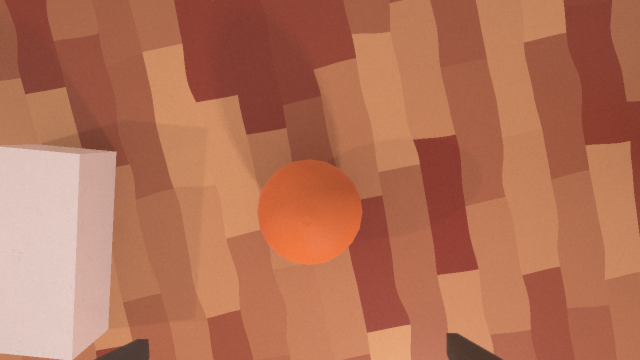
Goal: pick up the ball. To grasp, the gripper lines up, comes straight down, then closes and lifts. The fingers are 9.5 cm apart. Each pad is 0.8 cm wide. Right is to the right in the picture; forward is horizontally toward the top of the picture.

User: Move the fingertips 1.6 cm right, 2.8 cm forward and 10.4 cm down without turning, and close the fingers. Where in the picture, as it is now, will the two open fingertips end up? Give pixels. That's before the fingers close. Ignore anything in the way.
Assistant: (253, 209) and (427, 204)

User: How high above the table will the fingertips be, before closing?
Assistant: 3.5 cm

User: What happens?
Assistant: It's held firmly, and lifts cleanly.

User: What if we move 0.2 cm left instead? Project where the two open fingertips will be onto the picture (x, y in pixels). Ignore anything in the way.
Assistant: (143, 348) and (440, 342)

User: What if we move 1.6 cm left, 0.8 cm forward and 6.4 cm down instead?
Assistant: (170, 265) and (374, 260)

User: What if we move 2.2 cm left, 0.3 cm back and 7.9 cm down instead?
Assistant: (170, 279) and (360, 274)

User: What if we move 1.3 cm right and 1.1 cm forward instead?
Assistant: (189, 315) and (490, 309)

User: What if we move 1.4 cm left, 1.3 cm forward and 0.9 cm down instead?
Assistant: (118, 300) and (399, 293)

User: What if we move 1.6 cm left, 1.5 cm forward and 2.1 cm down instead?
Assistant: (128, 280) and (387, 274)
